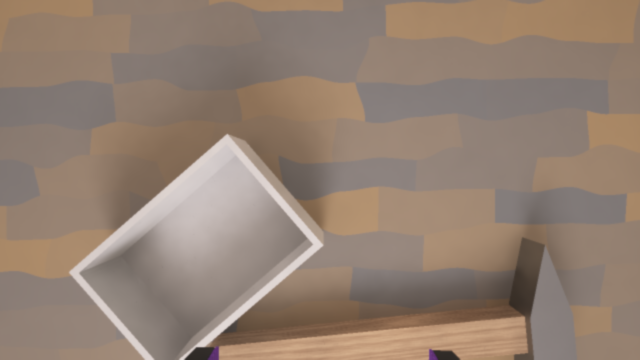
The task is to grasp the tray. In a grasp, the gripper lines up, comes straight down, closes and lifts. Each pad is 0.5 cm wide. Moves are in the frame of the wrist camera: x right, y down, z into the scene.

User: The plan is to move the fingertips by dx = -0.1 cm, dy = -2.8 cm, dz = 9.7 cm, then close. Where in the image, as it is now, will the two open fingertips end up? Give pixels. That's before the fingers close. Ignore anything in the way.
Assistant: [259, 237] and [381, 238]

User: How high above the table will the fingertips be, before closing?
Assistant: 2.0 cm

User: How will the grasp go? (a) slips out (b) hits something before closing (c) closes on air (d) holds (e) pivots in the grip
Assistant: d
